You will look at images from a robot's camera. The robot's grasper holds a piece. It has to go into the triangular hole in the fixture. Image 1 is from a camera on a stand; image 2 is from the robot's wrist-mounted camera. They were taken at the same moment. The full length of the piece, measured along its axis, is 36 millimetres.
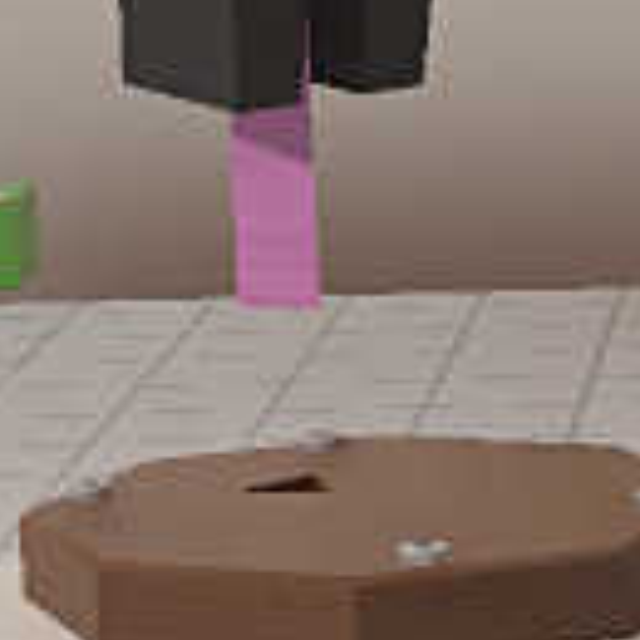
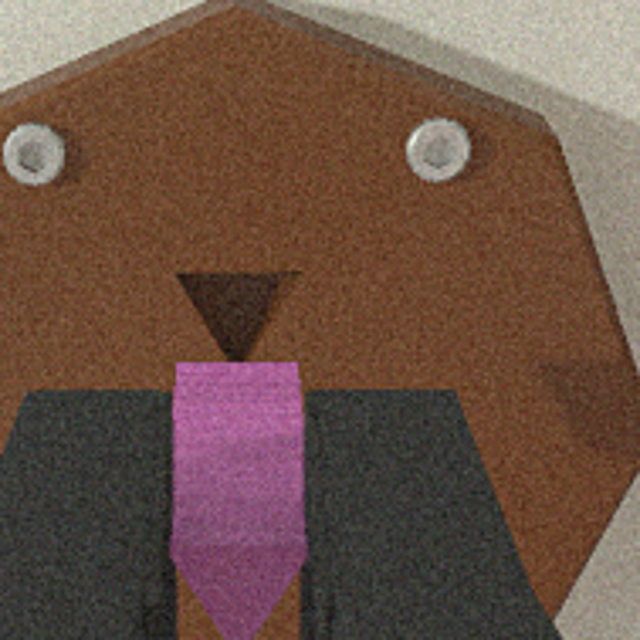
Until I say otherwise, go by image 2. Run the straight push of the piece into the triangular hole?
Yes. It's lined up and straight, so guide it straight in.
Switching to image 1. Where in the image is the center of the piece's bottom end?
[286, 303]
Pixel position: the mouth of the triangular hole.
[295, 486]
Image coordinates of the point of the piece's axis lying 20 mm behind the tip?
[279, 141]
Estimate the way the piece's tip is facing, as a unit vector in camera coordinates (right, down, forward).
[0.06, 0.99, 0.15]
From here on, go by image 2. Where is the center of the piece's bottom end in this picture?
[236, 394]
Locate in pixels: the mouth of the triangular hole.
[238, 307]
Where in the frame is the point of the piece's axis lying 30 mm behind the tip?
[238, 546]
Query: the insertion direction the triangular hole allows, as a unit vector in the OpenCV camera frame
[0.05, -0.44, 0.90]
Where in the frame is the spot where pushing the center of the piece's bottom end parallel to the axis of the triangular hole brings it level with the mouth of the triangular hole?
[237, 309]
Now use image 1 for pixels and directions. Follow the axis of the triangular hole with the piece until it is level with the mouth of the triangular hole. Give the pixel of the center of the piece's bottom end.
[295, 486]
